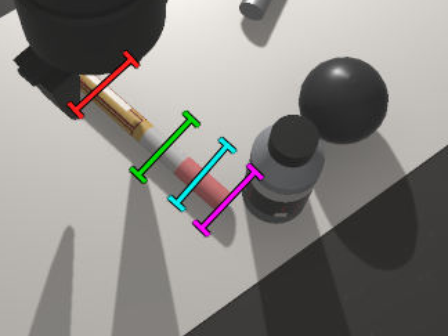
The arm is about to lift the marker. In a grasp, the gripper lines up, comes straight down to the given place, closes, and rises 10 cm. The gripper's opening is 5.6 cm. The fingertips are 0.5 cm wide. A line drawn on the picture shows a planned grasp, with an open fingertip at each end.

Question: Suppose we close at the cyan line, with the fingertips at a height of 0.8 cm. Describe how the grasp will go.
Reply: It's held firmly, and lifts cleanly.
